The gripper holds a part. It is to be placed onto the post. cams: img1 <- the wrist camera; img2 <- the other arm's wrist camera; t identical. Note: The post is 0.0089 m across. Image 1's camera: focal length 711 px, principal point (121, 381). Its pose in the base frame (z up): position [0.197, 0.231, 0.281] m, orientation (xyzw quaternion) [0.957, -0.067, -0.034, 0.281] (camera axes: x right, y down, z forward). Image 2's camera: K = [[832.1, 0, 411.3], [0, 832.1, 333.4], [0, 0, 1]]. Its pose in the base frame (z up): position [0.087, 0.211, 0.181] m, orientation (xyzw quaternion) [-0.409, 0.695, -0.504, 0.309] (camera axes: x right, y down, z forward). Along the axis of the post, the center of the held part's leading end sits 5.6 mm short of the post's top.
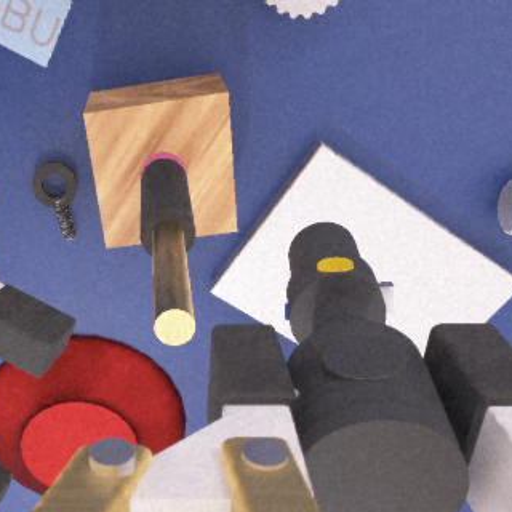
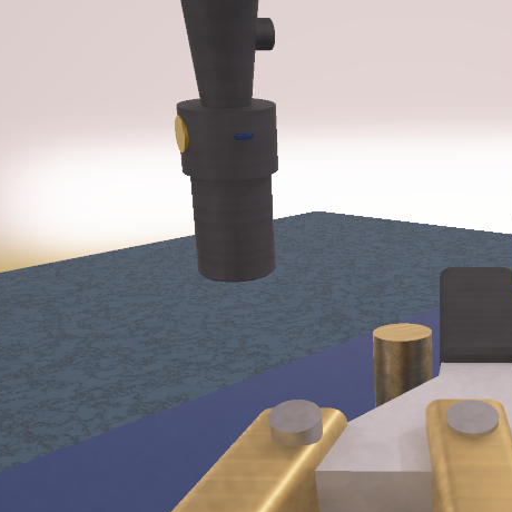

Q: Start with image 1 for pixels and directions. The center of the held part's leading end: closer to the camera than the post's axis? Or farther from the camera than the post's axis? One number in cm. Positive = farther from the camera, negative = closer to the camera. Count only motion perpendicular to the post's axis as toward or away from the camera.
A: -1.0
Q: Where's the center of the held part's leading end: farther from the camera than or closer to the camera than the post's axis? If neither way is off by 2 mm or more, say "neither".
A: closer
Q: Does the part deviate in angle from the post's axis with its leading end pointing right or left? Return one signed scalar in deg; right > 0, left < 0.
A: +6
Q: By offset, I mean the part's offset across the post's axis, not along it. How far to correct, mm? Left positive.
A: 33 mm
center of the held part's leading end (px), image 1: (322, 252)
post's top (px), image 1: (174, 327)
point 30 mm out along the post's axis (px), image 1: (180, 406)
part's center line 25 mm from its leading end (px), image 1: (335, 311)
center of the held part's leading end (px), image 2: (237, 269)
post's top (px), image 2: (402, 332)
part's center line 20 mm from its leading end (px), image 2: (229, 152)
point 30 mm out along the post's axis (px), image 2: (397, 126)
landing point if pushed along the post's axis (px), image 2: (239, 301)
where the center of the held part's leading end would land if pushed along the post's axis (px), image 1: (316, 242)
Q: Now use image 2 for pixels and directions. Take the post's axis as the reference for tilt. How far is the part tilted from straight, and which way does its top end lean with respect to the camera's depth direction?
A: 6 degrees, top end toward the camera
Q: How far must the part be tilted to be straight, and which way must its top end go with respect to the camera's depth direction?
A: 6 degrees, top end away from the camera
